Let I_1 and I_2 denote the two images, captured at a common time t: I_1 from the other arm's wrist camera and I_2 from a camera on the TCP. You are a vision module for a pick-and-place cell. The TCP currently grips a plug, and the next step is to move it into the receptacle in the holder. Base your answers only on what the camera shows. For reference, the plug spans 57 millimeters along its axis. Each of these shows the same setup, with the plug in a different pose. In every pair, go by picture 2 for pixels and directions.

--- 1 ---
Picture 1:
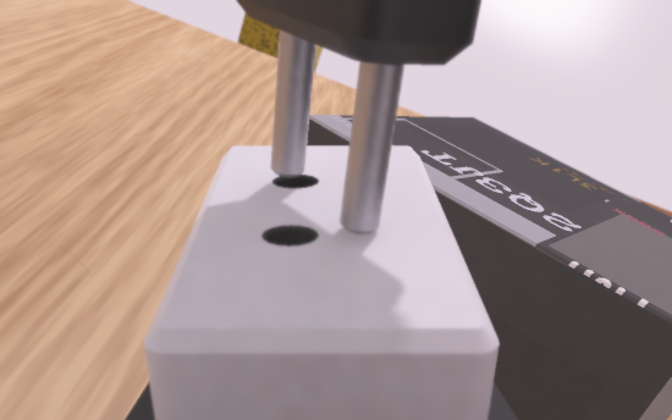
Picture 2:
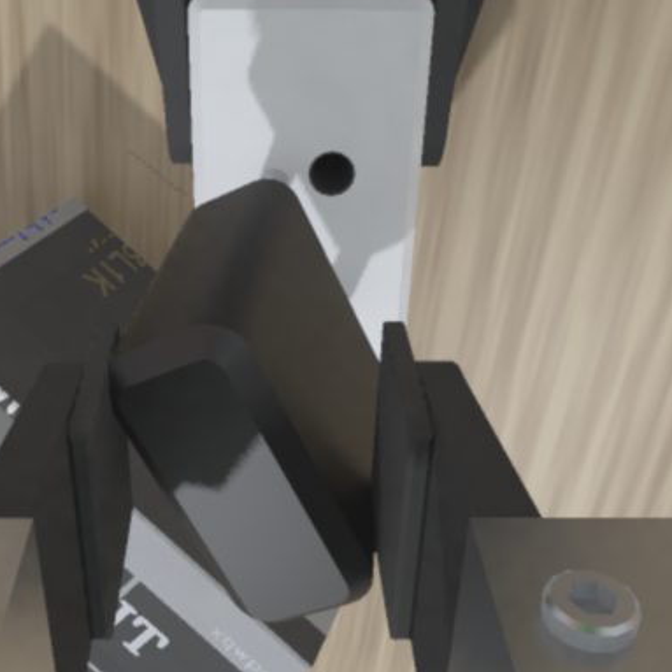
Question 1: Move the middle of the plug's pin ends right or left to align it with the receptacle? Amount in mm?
Right, 3 mm
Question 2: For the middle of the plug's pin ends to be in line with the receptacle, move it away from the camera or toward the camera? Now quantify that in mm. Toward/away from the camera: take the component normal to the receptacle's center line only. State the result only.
0 mm
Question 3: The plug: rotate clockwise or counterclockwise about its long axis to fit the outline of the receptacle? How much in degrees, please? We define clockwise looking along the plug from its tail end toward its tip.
Clockwise, 27 degrees
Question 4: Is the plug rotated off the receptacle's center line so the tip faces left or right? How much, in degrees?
Right, 6 degrees
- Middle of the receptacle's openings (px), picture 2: [329, 240]
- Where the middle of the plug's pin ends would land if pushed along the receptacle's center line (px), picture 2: [305, 241]

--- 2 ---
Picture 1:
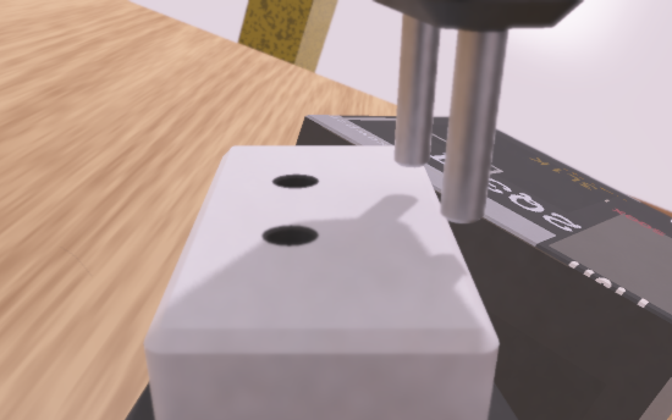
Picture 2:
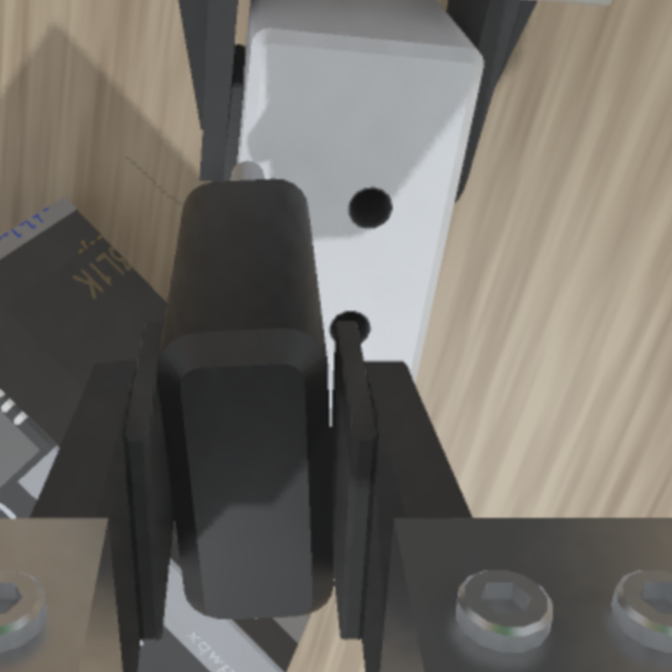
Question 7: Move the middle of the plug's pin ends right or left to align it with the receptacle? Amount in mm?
Right, 14 mm
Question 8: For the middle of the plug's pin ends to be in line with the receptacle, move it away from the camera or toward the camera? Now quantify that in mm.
Away, 8 mm
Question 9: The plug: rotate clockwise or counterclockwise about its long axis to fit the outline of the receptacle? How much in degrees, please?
Clockwise, 9 degrees
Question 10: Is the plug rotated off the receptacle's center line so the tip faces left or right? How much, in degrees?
0 degrees
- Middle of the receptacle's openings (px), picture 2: [359, 270]
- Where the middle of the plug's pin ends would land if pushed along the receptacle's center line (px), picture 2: [251, 231]

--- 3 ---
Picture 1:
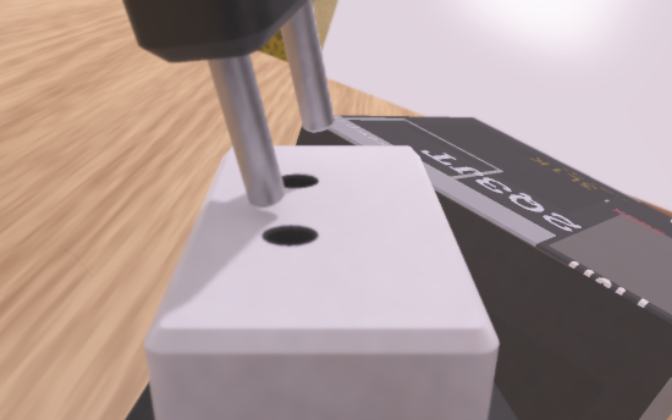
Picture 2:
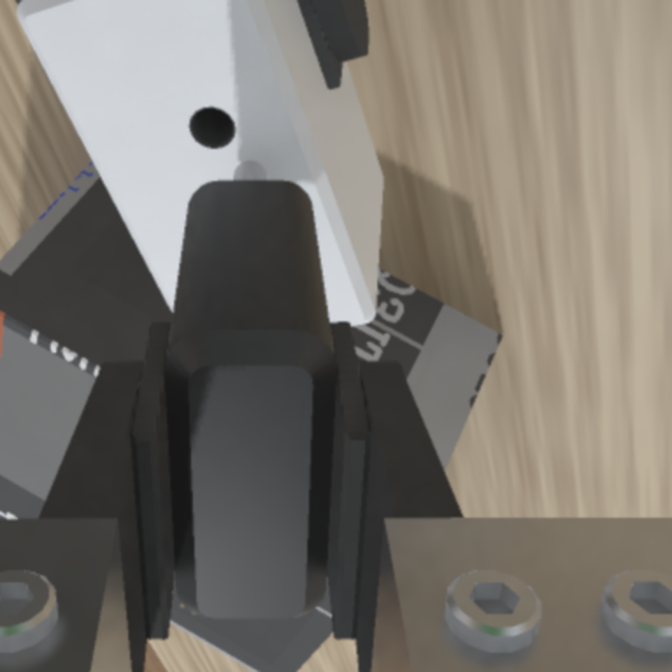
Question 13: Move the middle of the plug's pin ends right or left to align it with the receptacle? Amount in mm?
Left, 3 mm
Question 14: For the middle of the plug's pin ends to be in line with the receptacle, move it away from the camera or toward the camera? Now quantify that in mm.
Toward, 6 mm
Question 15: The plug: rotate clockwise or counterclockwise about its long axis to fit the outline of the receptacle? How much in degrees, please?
Counterclockwise, 19 degrees
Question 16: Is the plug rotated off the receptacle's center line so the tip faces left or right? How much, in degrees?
Left, 5 degrees
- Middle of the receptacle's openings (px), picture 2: [238, 188]
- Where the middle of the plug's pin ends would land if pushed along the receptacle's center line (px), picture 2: [253, 226]
